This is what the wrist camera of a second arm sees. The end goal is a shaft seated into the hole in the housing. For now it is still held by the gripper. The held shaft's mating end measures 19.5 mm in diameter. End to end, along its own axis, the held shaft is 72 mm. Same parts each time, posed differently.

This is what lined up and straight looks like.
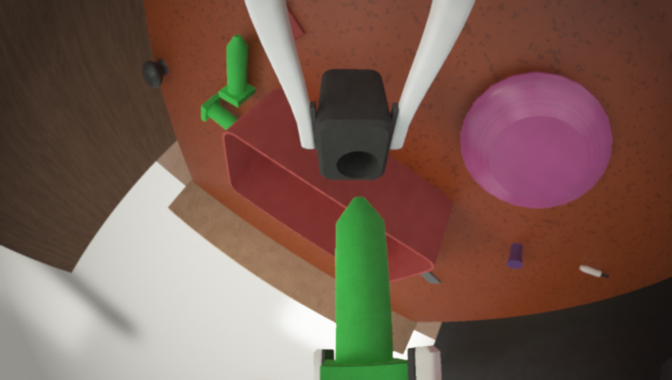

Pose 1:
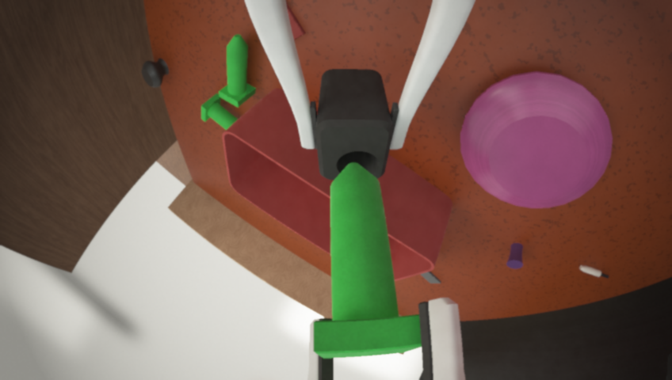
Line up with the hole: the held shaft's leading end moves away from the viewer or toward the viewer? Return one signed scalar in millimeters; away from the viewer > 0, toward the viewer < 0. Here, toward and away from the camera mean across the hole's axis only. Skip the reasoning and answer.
+8.6
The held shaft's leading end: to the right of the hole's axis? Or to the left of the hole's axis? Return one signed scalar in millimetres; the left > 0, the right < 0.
+1.9
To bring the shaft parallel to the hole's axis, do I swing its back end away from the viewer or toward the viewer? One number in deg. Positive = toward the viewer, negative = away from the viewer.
-5
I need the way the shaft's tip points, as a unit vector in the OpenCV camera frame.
[-0.04, -0.78, 0.63]

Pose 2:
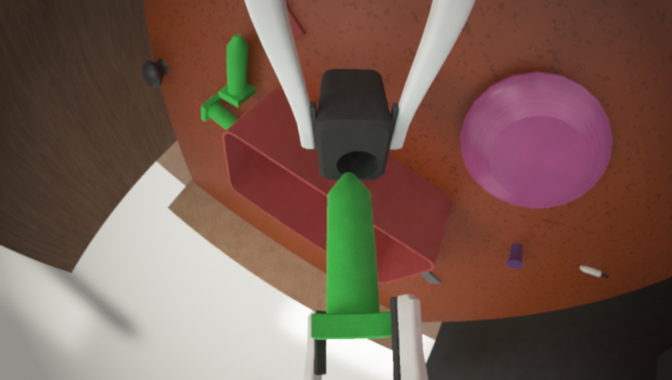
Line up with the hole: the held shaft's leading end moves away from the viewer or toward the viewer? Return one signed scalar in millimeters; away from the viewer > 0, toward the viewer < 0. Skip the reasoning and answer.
-4.5
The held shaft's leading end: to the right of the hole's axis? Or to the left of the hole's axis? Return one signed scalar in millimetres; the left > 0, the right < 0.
+4.4
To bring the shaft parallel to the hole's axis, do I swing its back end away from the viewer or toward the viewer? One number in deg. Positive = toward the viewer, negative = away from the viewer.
0
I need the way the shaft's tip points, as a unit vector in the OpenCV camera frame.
[-0.02, -0.84, 0.55]

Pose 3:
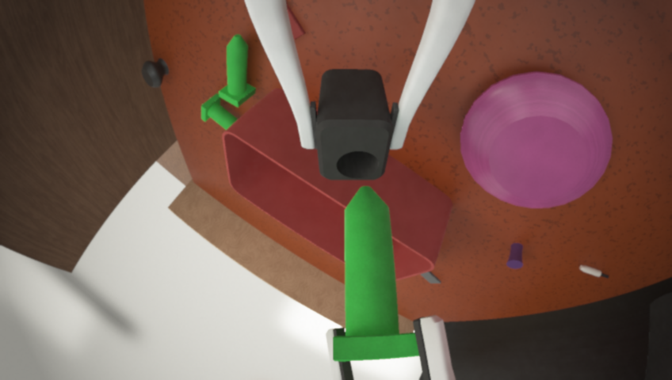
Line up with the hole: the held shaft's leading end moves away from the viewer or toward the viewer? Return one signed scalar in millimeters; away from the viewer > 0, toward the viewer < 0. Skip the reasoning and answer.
-5.5
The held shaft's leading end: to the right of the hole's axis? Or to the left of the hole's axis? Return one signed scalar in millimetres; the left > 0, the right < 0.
-3.0
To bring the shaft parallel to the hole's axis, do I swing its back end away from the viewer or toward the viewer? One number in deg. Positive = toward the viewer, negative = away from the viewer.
0
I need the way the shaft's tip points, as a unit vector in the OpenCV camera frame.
[-0.01, -0.84, 0.55]

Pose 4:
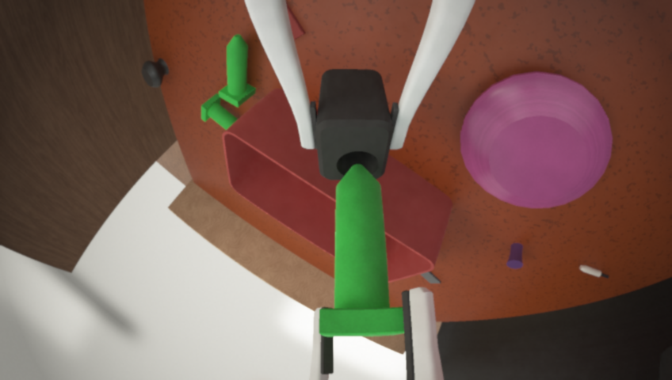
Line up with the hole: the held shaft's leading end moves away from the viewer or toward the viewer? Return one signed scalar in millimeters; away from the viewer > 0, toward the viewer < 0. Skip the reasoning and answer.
0.0
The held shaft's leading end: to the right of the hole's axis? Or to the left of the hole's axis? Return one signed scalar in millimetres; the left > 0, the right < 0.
0.0
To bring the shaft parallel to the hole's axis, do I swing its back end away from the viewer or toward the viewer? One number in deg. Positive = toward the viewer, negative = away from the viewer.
0
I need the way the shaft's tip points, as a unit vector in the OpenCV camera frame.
[0.00, -0.84, 0.54]

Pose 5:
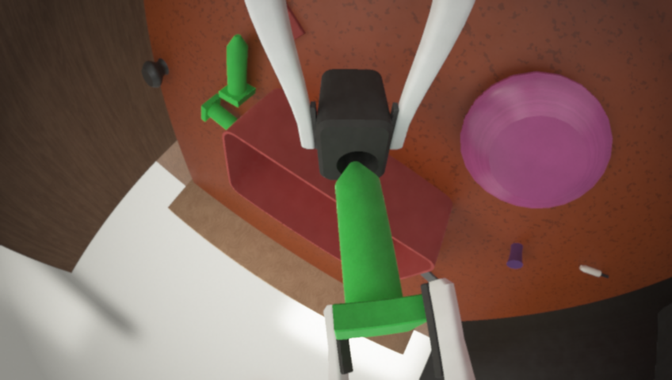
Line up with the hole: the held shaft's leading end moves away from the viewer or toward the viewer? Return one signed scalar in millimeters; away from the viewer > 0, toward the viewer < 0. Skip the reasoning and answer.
+1.3
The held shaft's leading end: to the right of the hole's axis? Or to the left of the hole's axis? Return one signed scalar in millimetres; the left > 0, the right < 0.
+1.3
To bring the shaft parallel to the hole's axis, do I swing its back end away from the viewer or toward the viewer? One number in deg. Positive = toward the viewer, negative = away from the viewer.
-3
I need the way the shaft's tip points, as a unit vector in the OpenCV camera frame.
[-0.08, -0.80, 0.60]

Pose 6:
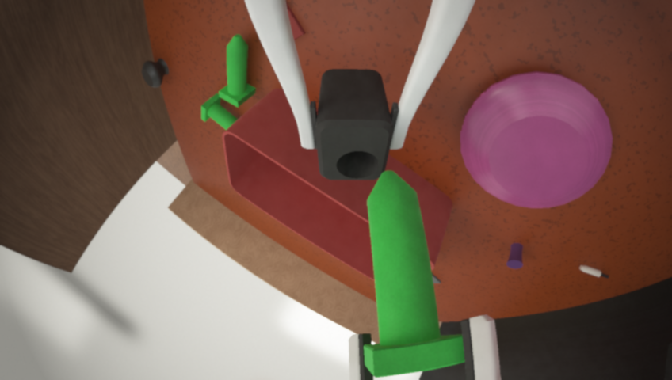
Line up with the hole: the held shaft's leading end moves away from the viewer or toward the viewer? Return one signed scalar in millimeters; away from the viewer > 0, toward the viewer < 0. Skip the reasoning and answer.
+8.3
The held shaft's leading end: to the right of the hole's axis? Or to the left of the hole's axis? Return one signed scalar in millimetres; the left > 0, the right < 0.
-12.9
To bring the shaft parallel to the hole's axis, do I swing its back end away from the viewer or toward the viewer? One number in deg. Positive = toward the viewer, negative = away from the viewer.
+3
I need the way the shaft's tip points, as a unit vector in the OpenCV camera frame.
[-0.05, -0.86, 0.51]
